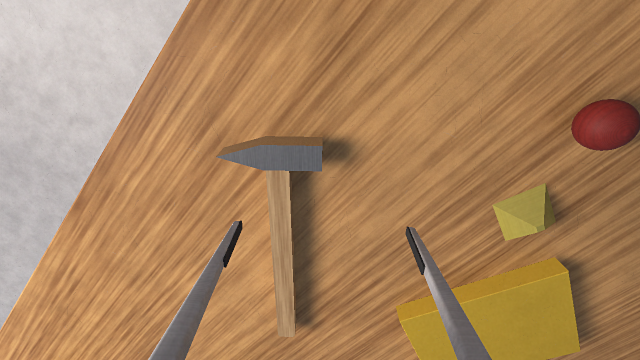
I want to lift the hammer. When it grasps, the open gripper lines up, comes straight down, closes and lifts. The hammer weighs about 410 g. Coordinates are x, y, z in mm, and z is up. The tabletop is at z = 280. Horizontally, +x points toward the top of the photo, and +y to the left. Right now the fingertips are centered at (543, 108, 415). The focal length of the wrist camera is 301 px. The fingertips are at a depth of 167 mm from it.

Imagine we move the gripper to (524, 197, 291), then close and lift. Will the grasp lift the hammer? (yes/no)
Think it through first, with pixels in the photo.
Open fingertips: (183, 165) and (278, 168)
Their height above the table: 11 mm
Way in: a finger hits the hammer at (278, 174).
Answer: no
